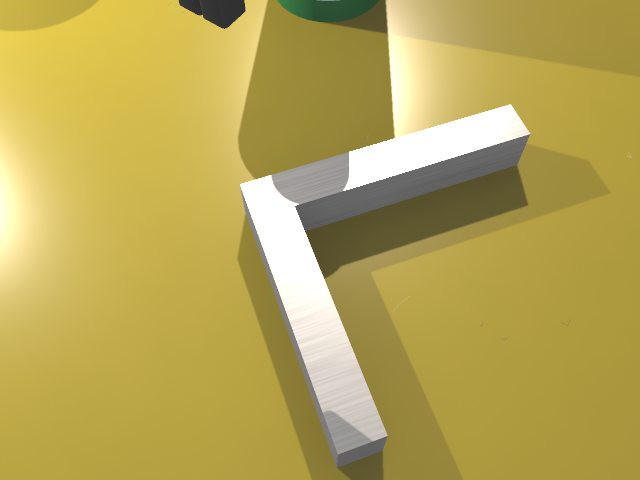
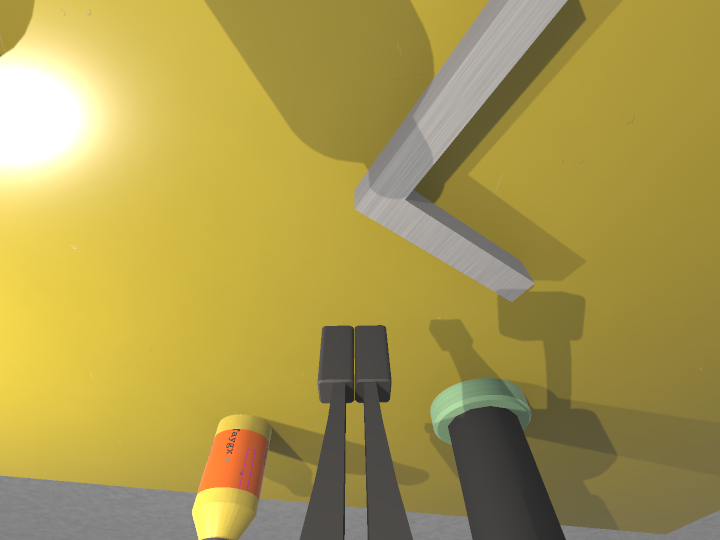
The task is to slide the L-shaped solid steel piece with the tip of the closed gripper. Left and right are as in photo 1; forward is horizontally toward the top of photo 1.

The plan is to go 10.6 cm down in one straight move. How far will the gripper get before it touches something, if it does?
About 9.4 cm
